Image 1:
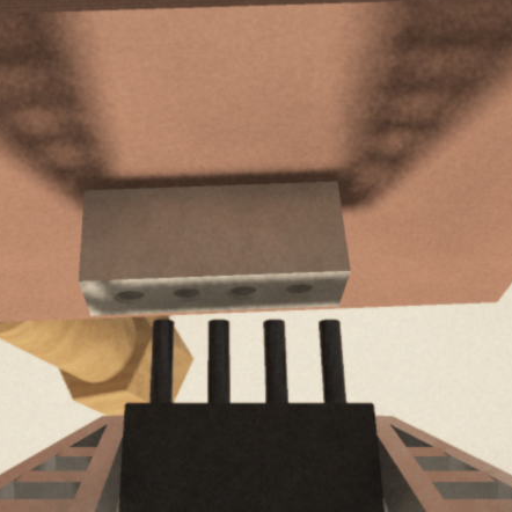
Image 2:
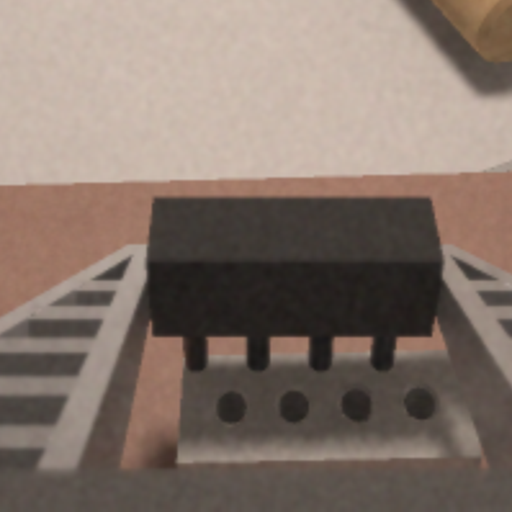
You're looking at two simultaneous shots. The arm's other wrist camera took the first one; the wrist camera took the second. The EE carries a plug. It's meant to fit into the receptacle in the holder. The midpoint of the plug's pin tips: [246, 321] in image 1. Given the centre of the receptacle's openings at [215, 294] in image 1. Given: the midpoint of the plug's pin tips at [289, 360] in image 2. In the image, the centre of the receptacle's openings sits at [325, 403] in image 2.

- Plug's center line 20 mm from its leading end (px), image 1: [249, 473]
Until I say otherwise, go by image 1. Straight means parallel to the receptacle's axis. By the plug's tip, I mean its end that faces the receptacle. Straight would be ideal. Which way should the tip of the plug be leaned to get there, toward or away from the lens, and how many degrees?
Away from the lens, 4°
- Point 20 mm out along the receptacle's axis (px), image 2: [326, 318]
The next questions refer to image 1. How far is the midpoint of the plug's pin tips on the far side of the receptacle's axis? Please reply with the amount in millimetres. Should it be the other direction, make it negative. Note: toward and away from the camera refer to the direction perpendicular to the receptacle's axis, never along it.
4
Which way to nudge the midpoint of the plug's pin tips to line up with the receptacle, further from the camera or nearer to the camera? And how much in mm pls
Nearer, 4 mm
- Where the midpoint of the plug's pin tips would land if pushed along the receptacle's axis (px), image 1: [245, 304]
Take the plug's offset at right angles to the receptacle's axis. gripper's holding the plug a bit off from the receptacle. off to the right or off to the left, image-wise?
to the right
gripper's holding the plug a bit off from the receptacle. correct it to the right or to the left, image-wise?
to the left
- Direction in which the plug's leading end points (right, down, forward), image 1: [0.00, -0.86, 0.51]
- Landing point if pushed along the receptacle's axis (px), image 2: [289, 370]
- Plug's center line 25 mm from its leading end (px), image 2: [293, 232]
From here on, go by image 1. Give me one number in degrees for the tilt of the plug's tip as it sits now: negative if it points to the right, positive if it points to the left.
-2°
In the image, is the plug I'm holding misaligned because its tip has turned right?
Yes
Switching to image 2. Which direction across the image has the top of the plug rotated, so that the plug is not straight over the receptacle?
Right
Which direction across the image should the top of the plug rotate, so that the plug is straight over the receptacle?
Left
